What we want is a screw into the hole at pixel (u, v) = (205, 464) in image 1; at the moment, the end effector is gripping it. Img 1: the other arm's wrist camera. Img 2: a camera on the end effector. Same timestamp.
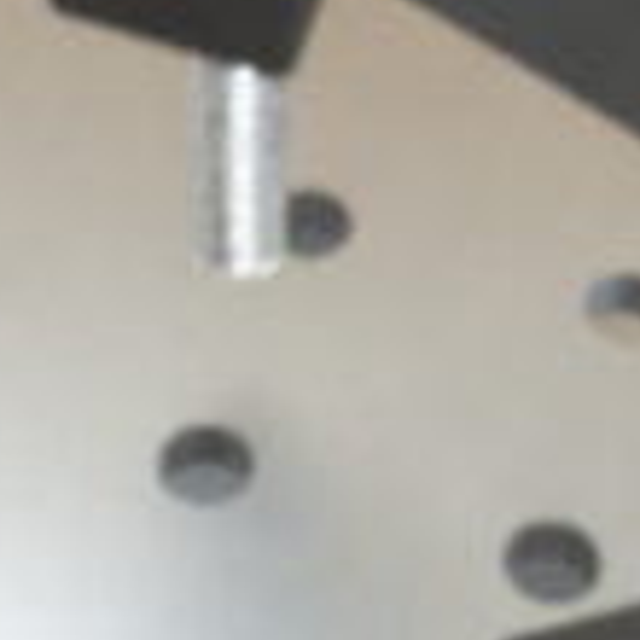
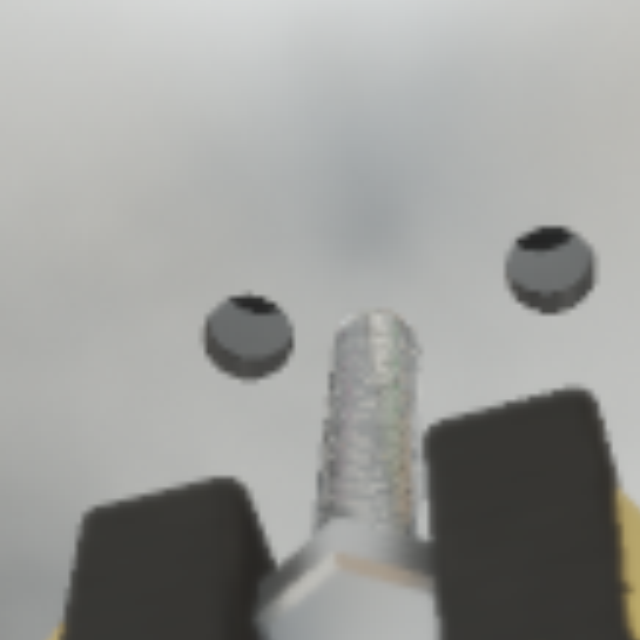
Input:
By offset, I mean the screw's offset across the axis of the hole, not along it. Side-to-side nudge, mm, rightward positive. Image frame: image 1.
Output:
-2 mm
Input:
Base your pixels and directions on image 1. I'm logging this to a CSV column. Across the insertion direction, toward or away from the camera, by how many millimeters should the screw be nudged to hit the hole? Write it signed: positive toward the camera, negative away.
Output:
10
